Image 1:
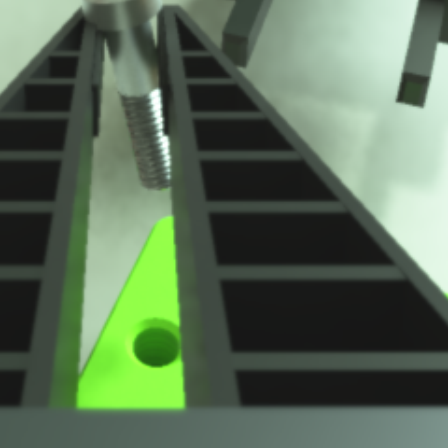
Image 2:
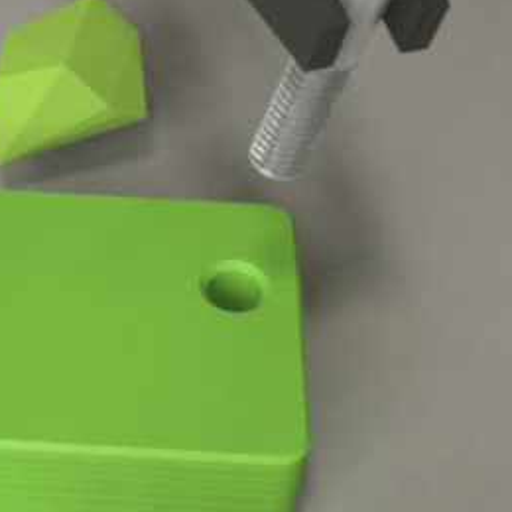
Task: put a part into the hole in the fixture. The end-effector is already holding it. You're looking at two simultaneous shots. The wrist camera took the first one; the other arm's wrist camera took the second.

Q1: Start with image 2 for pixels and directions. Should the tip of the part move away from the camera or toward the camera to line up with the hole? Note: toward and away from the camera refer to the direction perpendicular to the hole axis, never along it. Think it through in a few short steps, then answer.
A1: Image 2: tip at [275, 160], hole at [234, 285]
Image 1: tip at [161, 177], hole at [156, 343]
Let g be the gap along the axis, d the offset away from image 2's camera, and s the offset to the right in image 2
s ≈ 3.4 mm
In image 2 it looks 17.5 mm out along the axis: 0.67 g + 0.74 d - 0.01 s = 17.5
In image 1 it looks 27.5 mm out along the axis: 0.59 g - 0.72 d + 0.35 s = 27.5
Solving: g = 34.9 mm, d = -7.9 mm
So: away
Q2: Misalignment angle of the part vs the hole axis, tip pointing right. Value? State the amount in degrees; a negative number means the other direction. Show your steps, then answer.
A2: Tip at [275, 160]
20 mm back along its center line: [329, 48]
If it were straight, that would be at [293, 40]
The difference has a component of 37.1 px right
At about 8.19 px/mm, that's 37.1 / 8.19 = 4.5 mm
Its rear end leans asin(4.5 / 20) = 13° that way, so its tip points left
So: -13
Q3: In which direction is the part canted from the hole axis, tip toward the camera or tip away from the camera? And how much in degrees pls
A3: 0°
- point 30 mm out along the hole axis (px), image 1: [158, 233]
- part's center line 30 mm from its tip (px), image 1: [128, 31]
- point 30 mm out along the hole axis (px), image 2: [252, 146]
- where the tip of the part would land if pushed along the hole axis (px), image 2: [250, 325]
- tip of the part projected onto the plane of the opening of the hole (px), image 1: [158, 306]
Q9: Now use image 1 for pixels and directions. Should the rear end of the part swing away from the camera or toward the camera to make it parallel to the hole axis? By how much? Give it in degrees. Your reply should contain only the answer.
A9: toward, 6°
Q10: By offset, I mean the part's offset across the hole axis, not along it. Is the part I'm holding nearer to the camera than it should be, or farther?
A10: It's farther than it should be.
